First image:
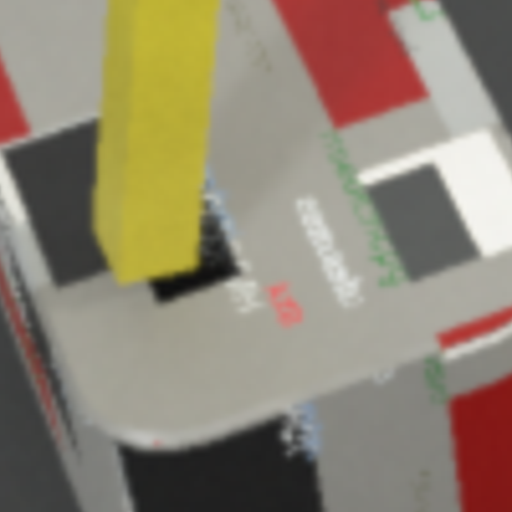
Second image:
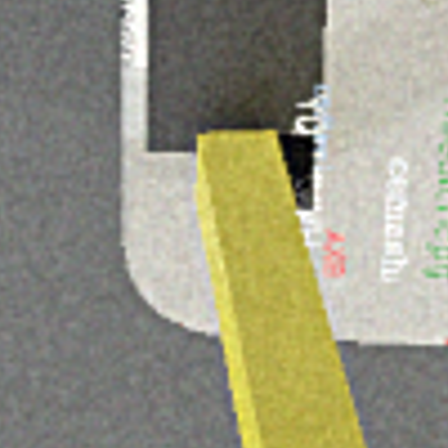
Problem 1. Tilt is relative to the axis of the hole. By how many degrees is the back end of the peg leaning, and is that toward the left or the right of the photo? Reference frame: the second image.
11°, toward the right.
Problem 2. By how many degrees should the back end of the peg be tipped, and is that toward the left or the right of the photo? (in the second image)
11°, toward the left.
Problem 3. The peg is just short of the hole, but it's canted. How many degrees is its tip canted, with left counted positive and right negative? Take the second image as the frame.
+11°
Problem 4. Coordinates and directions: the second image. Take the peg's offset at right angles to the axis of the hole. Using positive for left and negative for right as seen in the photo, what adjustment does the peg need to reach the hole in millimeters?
-3.6 mm
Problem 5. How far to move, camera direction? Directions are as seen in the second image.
1.0 mm away from the camera.
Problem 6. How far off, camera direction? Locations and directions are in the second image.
1.0 mm too close to the camera.
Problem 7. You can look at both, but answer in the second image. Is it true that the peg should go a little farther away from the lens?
Yes
